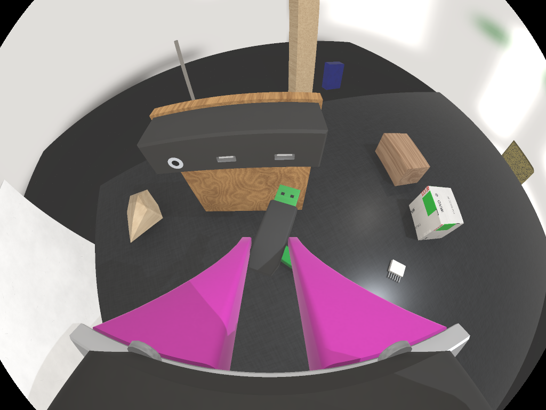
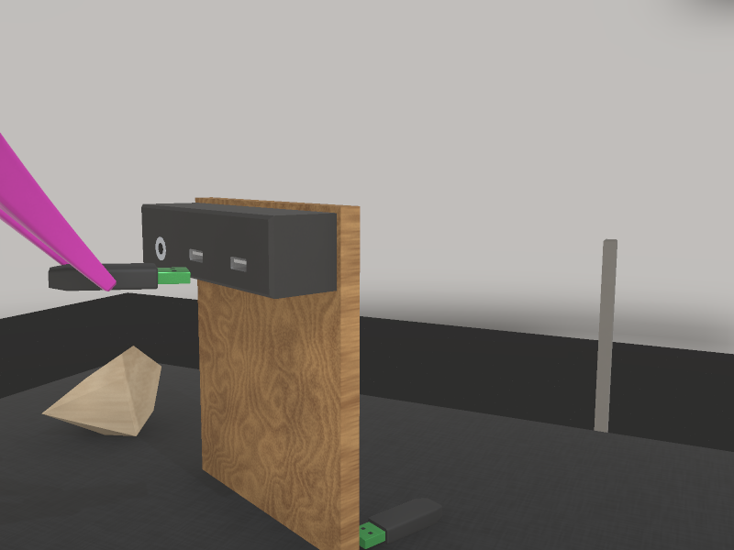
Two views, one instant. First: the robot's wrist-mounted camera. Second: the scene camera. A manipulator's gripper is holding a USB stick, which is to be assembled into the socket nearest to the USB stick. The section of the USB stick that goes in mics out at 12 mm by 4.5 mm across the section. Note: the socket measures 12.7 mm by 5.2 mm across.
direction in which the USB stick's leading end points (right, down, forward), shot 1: [0.33, -0.81, 0.49]
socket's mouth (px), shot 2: (238, 264)
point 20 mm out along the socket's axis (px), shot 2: (193, 268)
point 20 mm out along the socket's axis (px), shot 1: (286, 182)
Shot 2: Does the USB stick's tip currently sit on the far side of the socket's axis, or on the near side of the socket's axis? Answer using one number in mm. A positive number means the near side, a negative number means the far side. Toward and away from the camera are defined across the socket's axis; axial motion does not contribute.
1.7
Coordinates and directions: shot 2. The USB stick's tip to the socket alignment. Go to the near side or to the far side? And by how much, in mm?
1.7 mm to the far side
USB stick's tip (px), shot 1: (289, 189)
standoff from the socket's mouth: 23.1 mm
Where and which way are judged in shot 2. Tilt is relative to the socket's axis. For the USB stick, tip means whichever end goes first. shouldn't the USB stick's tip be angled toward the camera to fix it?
no
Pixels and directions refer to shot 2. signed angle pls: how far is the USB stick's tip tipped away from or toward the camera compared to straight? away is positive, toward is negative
-19°
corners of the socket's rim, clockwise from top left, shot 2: (230, 256), (246, 259), (246, 272), (230, 268)
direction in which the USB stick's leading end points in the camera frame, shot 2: [0.93, -0.01, 0.37]
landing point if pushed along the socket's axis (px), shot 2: (241, 270)
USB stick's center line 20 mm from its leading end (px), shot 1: (279, 219)
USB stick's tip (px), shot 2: (188, 275)
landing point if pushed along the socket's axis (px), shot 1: (287, 159)
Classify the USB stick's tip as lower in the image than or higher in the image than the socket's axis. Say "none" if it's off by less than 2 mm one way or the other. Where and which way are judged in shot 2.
lower
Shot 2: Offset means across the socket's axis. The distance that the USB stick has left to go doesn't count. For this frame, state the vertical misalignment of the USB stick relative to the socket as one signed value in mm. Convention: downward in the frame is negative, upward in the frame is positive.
-2.6 mm
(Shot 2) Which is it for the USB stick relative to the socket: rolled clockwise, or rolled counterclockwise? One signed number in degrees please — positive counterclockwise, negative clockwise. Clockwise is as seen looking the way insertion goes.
-2
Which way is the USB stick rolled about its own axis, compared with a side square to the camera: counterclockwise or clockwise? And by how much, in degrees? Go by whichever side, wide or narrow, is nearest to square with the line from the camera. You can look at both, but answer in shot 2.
10 deg clockwise
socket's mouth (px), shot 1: (284, 156)
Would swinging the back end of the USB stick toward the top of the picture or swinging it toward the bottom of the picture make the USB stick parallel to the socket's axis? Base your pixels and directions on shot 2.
down
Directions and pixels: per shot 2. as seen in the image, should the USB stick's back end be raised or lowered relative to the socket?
it should be lowered.
